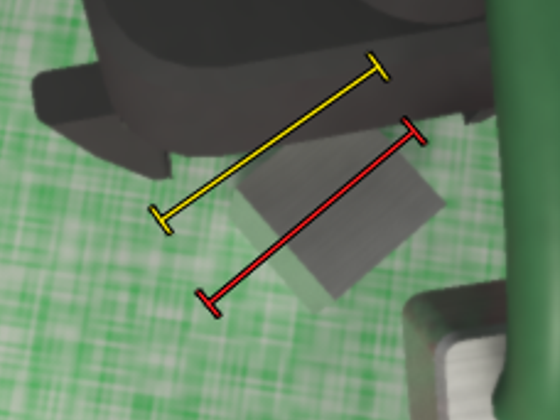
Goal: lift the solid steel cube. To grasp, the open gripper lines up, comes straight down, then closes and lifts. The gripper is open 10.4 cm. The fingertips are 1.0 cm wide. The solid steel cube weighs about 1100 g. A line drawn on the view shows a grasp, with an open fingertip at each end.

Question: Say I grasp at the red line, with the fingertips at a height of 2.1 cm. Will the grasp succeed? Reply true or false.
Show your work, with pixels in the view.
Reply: Open fingertips: (208, 303) and (413, 131)
Way in: clear.
The fingers overlap it by 3.1 cm from their tips.
Width at the pads: 5.1 cm
Once gripped, the pads press on it head-on.
Weight: about 1100 g
Center of mass: (329, 211), 0.3 cm horizontally from the middle of where it's gripped
The pads can hold that.
Answer: true
